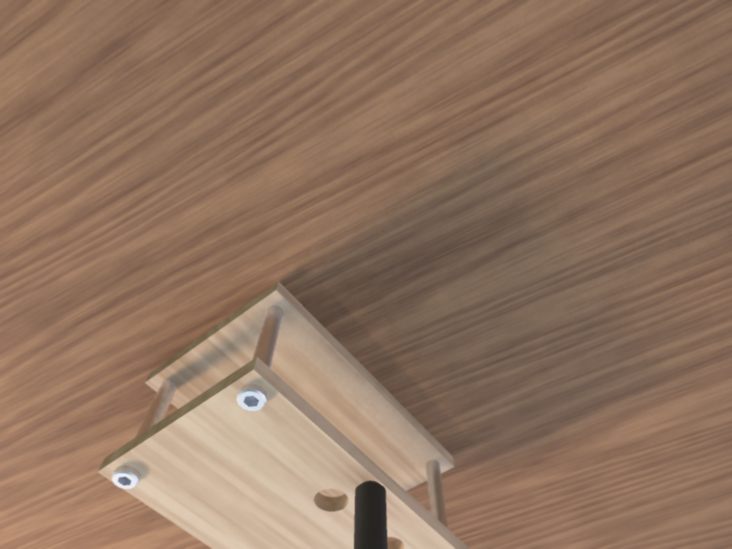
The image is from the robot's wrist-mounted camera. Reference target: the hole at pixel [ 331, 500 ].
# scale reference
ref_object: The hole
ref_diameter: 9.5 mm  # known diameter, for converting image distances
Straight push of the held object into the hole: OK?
No. Tilt the held object's rear end 7 degrees nearer to the camera, pivoting on its leading end. Shift the held object 10.2 mm to the left and 9.6 mm further from the camera. Then guide it straight in.
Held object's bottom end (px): (370, 486)
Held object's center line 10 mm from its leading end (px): (370, 523)
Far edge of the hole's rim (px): (331, 511)
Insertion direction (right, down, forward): [0.01, -0.51, 0.86]
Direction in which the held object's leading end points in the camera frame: [0.01, -0.61, 0.80]
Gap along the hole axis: 2.7 mm
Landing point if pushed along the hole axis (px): (370, 477)
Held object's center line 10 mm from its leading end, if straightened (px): (370, 521)
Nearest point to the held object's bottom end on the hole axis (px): (330, 509)
